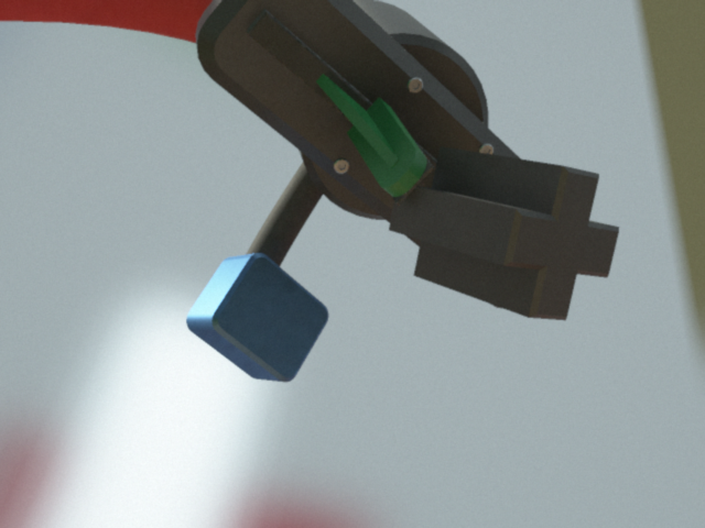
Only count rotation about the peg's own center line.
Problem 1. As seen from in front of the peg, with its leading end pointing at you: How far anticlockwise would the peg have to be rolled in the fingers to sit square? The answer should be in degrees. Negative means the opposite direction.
-27.1

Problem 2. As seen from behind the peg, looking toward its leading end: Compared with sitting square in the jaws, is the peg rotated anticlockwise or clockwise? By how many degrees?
clockwise, 27.1°

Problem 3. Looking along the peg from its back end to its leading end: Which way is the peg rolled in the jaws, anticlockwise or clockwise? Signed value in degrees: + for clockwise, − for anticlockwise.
27.1

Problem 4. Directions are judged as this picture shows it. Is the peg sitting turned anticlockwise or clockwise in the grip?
anticlockwise

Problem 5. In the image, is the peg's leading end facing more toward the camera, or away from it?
toward
